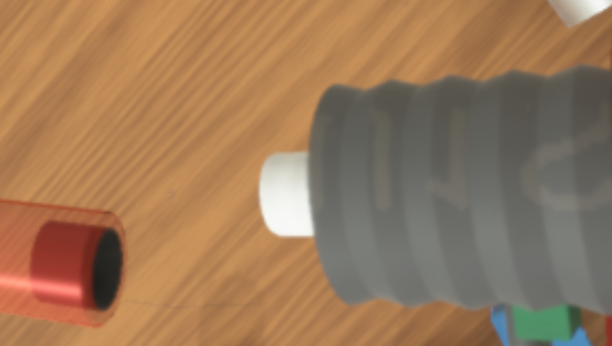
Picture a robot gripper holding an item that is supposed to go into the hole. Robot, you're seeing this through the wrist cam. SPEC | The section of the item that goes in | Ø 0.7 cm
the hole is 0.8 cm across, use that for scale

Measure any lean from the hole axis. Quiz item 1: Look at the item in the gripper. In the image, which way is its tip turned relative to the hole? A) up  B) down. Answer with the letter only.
B
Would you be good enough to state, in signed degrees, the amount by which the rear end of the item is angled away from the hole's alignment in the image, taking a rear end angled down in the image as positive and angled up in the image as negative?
-6°
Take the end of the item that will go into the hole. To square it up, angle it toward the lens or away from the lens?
Toward the lens
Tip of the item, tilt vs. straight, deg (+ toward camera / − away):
-10°
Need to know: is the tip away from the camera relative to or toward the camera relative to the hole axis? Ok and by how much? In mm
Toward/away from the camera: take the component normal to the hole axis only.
toward, 4.3 mm
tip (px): (275, 194)
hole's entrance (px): (107, 269)
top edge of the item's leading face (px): (274, 153)
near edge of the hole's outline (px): (91, 269)
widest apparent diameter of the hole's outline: 85 px
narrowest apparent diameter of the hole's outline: 31 px
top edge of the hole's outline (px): (111, 227)
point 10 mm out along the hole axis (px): (208, 283)
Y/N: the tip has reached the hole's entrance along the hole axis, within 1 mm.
no
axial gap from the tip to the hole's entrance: 16.7 mm
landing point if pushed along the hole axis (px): (99, 177)
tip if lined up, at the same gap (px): (280, 293)
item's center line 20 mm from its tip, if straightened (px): (530, 218)
